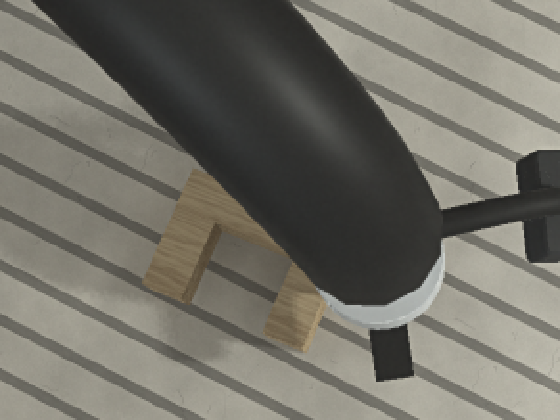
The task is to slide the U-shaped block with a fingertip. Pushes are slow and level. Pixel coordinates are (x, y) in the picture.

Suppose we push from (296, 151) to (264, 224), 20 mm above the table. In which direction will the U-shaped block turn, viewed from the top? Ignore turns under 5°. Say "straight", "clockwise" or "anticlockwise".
straight
